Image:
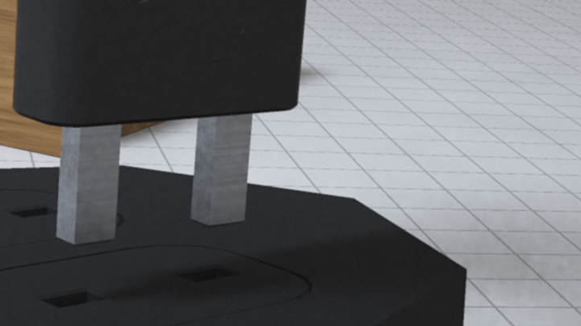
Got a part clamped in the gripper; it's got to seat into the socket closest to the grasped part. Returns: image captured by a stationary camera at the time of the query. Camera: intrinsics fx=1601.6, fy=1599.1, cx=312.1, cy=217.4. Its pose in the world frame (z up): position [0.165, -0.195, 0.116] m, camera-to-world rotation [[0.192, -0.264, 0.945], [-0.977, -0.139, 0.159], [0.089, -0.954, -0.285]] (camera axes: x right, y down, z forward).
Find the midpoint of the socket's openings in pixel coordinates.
[142, 284]
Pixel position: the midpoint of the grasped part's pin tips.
[153, 231]
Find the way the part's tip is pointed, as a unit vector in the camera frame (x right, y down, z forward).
[-0.09, 0.97, 0.25]
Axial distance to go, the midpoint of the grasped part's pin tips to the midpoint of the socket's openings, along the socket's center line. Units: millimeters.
7.8 mm
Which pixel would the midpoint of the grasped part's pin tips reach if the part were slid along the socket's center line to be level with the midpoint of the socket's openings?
[152, 287]
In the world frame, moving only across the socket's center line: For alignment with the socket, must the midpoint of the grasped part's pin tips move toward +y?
Yes
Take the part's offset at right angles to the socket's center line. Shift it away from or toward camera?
Away
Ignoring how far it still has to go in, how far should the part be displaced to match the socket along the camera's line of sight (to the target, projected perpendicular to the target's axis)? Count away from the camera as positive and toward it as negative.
+1.4 mm
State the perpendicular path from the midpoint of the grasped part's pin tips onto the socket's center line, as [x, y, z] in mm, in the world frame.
[1.0, 1.7, -0.2]
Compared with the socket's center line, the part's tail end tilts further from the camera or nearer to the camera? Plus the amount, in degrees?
1° nearer
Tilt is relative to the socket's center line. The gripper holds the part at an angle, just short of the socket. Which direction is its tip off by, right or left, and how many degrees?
Left, 3 degrees
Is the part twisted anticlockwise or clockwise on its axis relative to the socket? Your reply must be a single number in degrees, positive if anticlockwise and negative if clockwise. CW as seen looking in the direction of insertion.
2
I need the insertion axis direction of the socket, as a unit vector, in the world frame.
[-0.05, -0.06, -1.00]
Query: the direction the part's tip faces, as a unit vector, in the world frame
[-0.04, -0.01, -1.00]
